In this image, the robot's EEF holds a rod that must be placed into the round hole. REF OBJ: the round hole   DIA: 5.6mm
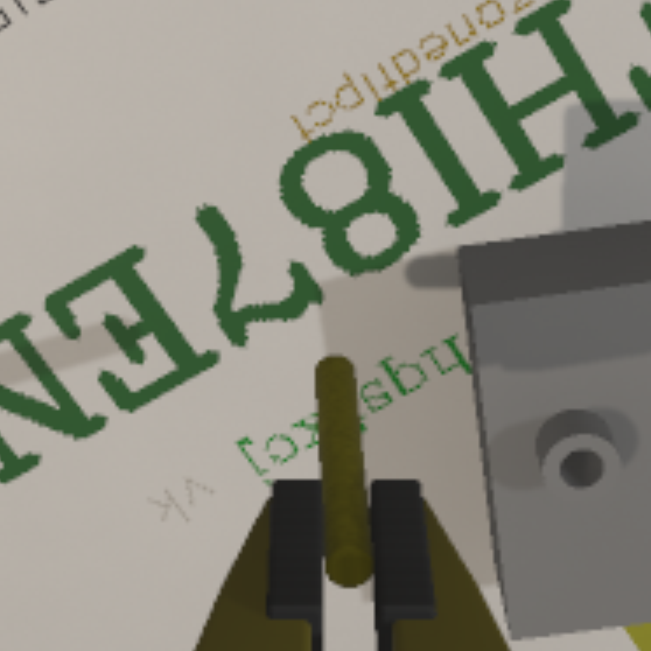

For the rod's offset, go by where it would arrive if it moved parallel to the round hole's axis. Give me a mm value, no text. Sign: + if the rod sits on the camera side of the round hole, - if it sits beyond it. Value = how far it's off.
21
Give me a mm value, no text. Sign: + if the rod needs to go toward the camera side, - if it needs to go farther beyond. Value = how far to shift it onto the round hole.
-21
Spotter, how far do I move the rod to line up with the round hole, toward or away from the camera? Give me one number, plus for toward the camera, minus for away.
-21 mm
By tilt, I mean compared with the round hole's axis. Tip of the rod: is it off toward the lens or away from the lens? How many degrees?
Toward the lens, 3°
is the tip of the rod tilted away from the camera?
no
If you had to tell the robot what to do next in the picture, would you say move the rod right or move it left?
I'd say move it right.
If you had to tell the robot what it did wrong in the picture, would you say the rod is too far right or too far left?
I'd say it's too far left.
